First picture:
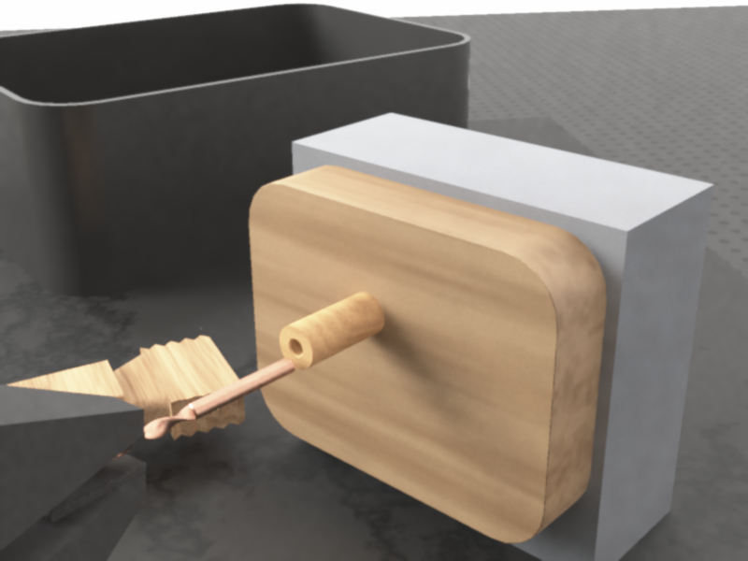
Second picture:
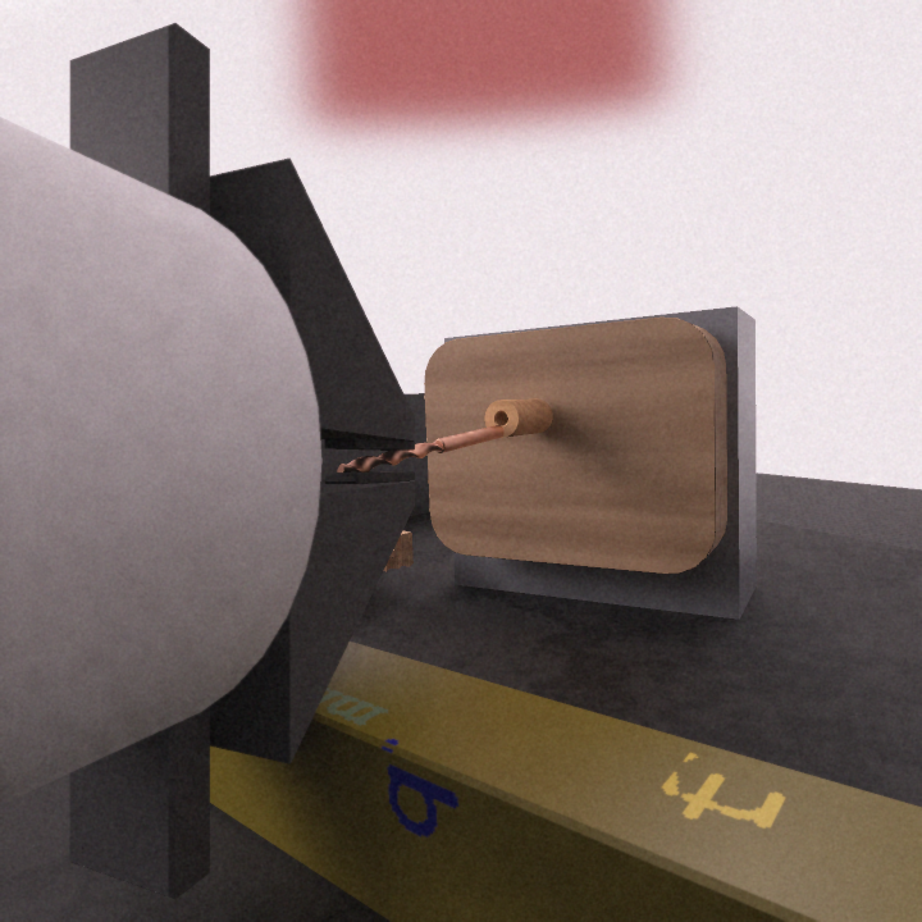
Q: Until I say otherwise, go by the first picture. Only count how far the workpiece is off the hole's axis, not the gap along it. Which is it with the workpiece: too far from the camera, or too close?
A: Too far from the camera, 2 mm.

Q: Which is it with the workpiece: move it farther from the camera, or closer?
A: Move it closer to the camera, 2 mm.

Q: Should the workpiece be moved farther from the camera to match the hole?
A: No

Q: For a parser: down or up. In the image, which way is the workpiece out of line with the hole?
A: down

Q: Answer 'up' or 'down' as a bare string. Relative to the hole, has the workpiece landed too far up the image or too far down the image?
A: down

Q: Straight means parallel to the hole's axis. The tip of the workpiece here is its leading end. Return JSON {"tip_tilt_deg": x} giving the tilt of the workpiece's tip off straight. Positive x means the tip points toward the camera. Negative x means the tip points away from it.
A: {"tip_tilt_deg": 10}
